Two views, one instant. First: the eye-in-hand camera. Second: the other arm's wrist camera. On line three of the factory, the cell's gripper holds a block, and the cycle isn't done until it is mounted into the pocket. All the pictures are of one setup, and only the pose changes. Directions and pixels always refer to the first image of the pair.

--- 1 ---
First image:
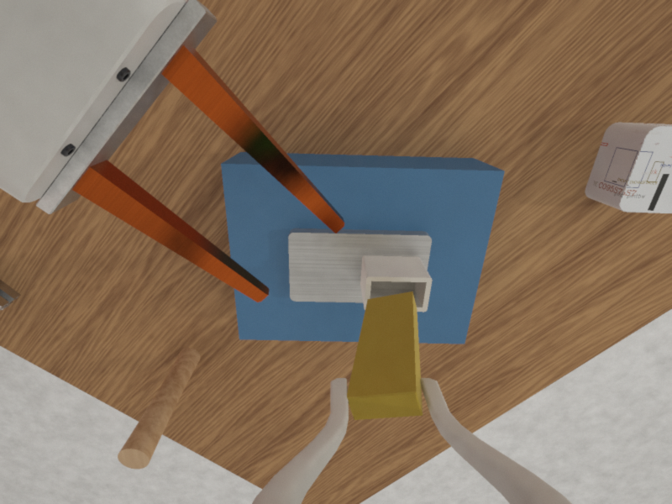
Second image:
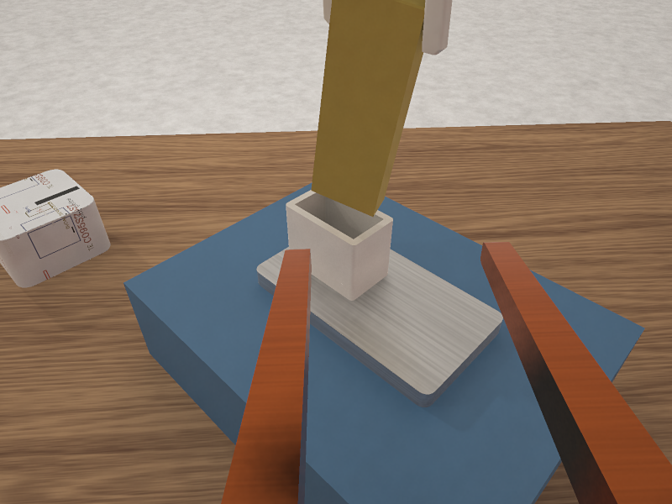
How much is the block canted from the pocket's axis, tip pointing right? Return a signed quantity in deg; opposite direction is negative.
10

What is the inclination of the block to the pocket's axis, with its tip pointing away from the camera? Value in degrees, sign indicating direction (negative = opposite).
7

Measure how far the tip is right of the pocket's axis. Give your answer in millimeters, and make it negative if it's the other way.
-5
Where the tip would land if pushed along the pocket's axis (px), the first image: x=389, y=294
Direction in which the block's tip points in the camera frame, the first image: [0.20, -0.35, 0.92]
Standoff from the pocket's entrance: 10 mm

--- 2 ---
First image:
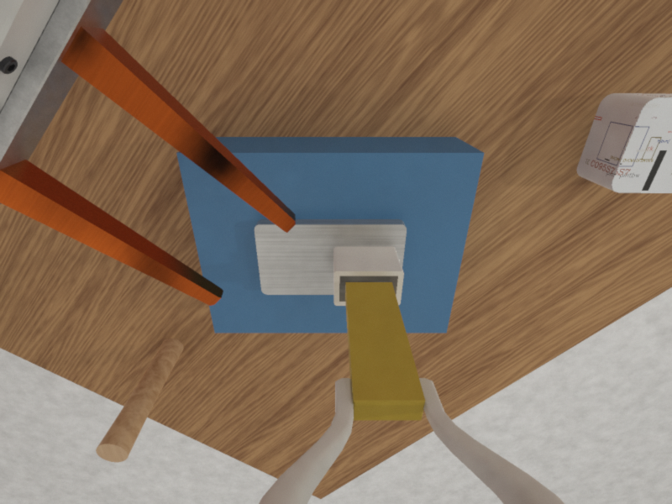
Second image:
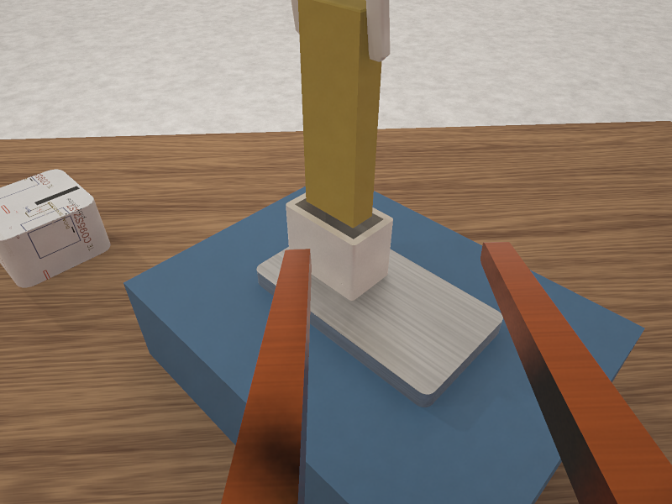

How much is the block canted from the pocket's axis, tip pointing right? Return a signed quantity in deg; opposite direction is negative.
0

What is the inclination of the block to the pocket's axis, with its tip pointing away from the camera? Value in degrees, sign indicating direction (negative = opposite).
0

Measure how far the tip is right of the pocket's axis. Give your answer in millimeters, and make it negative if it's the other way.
0
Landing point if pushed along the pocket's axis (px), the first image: x=368, y=288
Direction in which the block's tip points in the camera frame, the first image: [0.00, -0.47, 0.88]
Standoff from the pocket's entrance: 1 mm

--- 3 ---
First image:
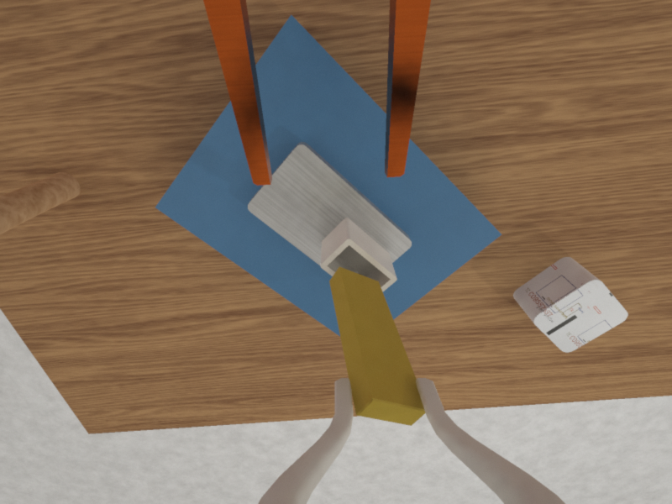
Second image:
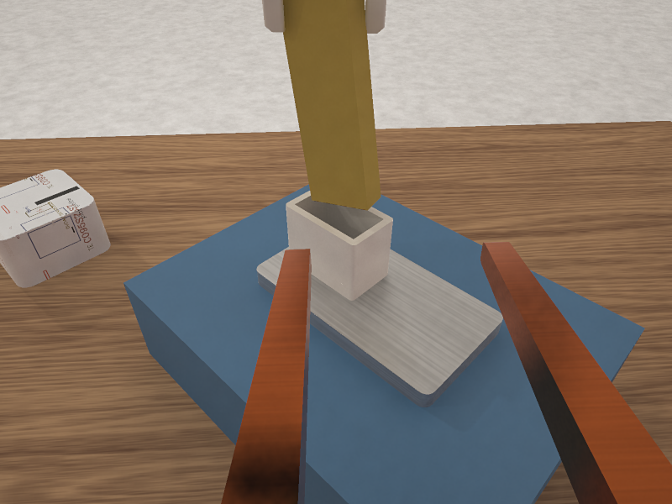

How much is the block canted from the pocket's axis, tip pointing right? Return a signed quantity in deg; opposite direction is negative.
-7

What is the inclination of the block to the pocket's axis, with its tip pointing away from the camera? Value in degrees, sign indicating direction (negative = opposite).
-7

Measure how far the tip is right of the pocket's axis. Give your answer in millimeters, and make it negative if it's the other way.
-3
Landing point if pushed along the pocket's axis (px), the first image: x=353, y=277
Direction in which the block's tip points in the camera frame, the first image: [-0.13, -0.56, 0.82]
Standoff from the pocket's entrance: 4 mm

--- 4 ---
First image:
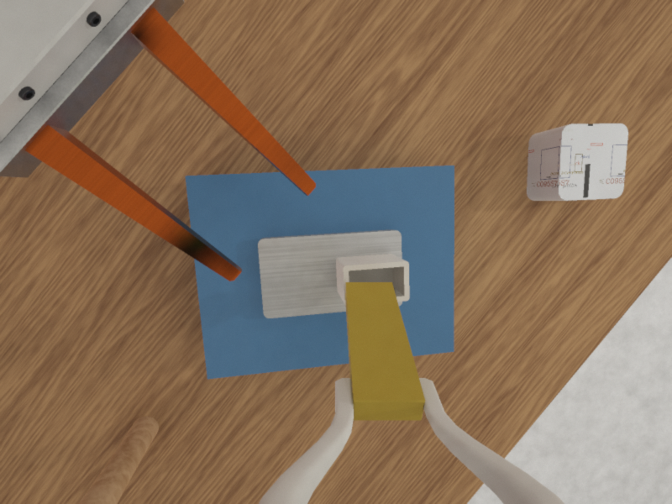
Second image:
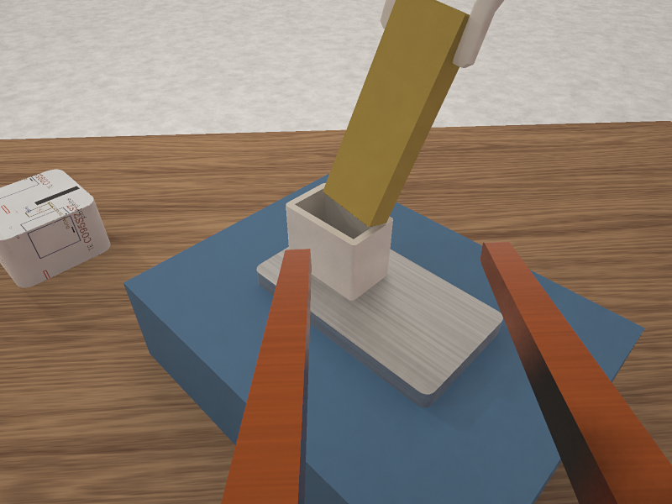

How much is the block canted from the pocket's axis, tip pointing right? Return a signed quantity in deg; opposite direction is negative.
7

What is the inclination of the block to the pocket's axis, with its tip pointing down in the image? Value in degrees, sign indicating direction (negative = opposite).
-20

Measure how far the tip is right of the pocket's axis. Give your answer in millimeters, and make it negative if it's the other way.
-6
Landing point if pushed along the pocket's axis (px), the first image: x=366, y=288
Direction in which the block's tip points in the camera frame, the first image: [0.00, -0.47, 0.88]
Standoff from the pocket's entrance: 4 mm
